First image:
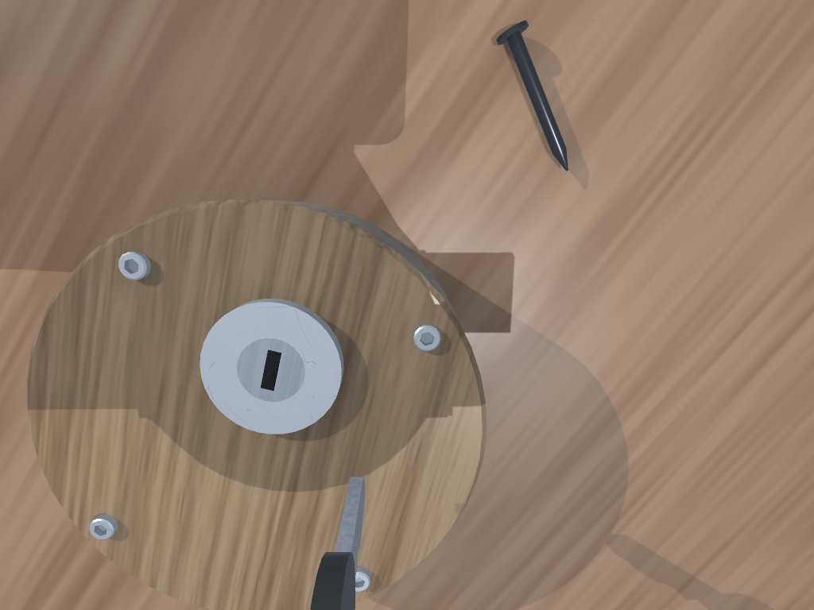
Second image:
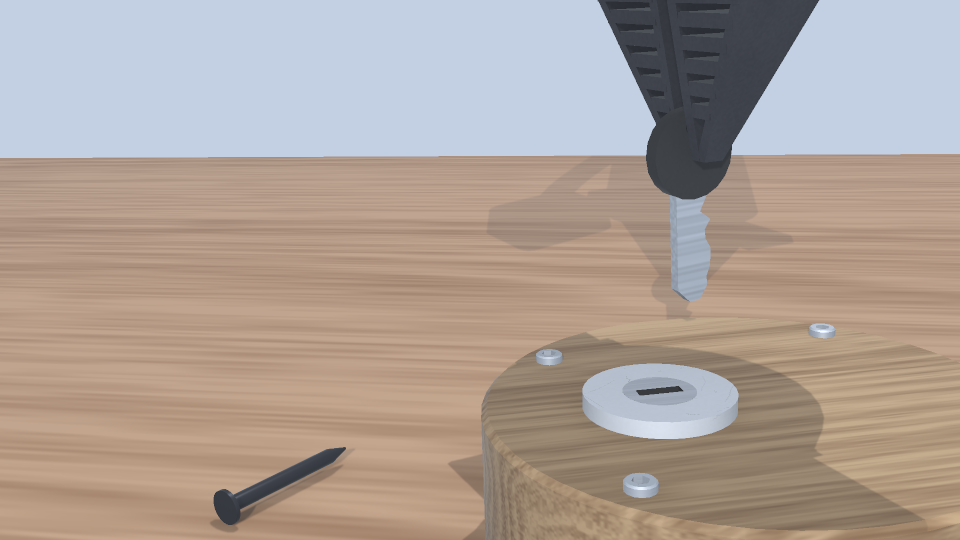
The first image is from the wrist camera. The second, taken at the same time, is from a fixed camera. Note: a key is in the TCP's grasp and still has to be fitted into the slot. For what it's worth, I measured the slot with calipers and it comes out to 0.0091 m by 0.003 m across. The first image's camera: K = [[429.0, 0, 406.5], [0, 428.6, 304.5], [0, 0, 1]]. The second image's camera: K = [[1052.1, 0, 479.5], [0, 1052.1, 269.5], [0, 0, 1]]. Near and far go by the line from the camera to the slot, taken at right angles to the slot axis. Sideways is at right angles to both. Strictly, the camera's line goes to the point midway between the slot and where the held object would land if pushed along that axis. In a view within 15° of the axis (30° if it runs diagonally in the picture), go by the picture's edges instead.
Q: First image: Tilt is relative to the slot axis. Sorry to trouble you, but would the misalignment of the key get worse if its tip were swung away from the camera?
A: Yes
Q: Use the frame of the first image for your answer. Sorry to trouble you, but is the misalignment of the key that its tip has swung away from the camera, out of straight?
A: Yes
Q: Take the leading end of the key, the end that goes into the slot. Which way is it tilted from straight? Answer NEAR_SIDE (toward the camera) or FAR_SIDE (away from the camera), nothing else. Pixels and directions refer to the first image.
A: FAR_SIDE
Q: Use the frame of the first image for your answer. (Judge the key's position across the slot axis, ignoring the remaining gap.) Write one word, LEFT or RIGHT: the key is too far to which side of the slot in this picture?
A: RIGHT
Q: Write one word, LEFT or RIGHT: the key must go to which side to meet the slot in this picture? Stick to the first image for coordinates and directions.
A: LEFT
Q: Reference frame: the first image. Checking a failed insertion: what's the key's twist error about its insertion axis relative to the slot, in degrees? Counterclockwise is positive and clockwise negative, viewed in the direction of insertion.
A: 15°
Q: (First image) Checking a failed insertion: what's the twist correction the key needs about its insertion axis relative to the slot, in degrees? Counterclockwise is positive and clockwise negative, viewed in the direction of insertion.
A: -15°
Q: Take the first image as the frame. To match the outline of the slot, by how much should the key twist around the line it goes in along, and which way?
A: Clockwise, 15°.
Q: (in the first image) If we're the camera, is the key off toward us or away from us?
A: away from us
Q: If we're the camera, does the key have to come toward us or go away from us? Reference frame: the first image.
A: toward us
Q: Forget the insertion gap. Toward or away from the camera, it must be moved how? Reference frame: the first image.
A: Toward the camera
